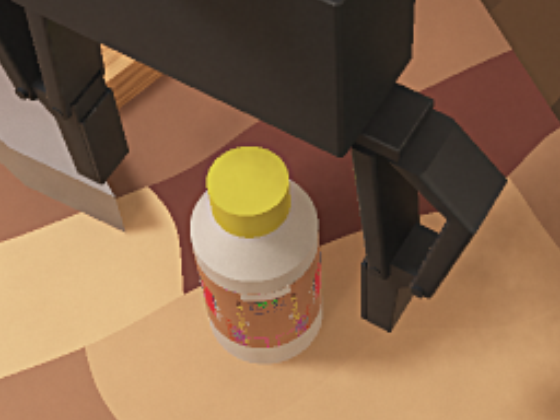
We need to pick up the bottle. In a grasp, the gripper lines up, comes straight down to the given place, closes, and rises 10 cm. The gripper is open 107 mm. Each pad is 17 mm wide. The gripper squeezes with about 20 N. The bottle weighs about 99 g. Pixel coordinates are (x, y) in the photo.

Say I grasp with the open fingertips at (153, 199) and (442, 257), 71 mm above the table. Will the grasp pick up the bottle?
Yes.
